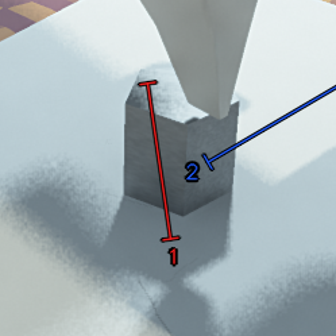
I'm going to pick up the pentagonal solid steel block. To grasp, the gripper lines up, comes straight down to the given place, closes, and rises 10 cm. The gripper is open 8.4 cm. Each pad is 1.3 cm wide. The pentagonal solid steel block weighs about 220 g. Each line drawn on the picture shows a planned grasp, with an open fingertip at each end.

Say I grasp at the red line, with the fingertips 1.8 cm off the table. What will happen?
It's held firmly, and lifts cleanly.
